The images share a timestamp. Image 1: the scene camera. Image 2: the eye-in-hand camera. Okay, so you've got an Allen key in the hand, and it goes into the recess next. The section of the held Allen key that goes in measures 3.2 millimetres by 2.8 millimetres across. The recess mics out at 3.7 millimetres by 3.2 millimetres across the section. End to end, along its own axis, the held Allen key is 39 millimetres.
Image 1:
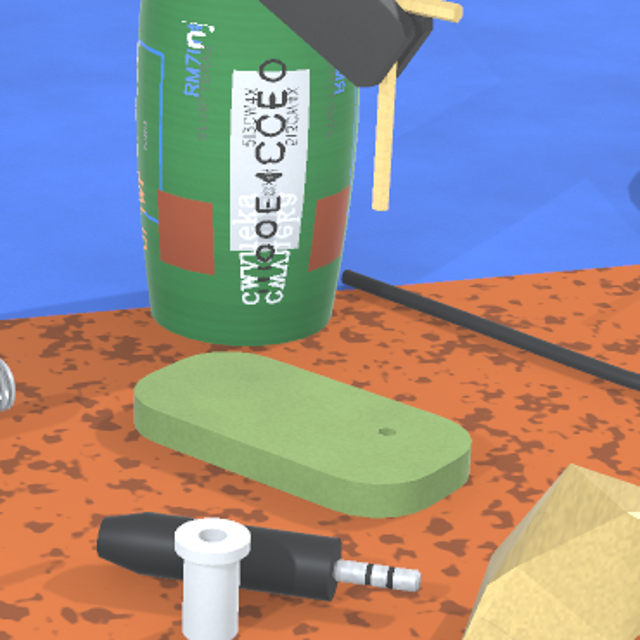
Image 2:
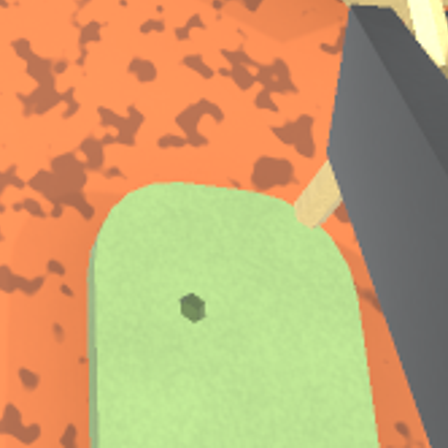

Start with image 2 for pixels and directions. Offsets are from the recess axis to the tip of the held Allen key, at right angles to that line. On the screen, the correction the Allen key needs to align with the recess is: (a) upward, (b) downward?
(a) upward

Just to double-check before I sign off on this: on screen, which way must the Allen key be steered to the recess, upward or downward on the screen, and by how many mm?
Upward, 3.0 mm

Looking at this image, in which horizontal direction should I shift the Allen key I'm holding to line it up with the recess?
To the left.

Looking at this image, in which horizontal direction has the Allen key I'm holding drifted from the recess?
To the right.

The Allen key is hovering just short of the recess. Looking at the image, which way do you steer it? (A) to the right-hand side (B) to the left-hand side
B
